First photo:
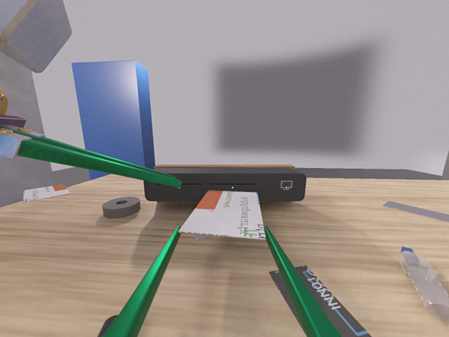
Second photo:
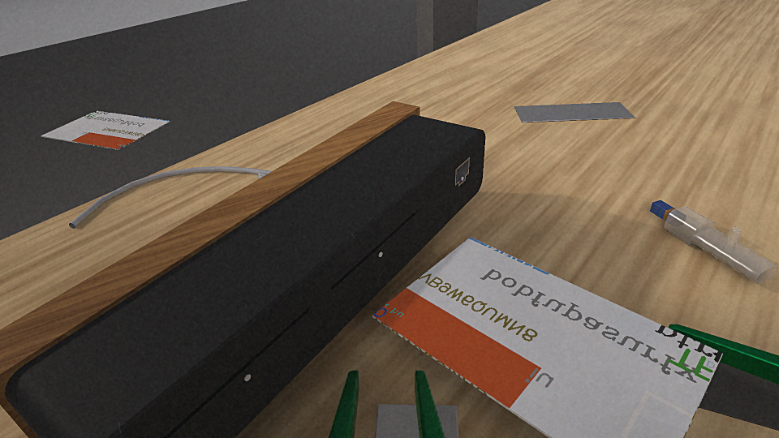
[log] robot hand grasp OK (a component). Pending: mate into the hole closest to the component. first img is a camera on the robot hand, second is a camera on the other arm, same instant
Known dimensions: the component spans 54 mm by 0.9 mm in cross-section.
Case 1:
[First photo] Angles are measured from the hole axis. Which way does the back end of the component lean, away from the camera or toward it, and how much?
Toward the camera, 2 degrees.
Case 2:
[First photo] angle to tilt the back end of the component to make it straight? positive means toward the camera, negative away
-2°
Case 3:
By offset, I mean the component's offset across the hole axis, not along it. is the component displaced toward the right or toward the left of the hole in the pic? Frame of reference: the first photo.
toward the left
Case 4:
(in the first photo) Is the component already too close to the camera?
No
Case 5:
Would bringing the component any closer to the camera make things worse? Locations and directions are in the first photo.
No
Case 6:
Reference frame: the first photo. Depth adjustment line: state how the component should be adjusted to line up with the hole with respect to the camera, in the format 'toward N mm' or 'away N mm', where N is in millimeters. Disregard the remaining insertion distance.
toward 2 mm
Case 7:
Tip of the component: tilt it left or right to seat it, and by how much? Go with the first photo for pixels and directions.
Left by 8°
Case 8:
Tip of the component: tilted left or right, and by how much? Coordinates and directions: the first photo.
Right by 8°
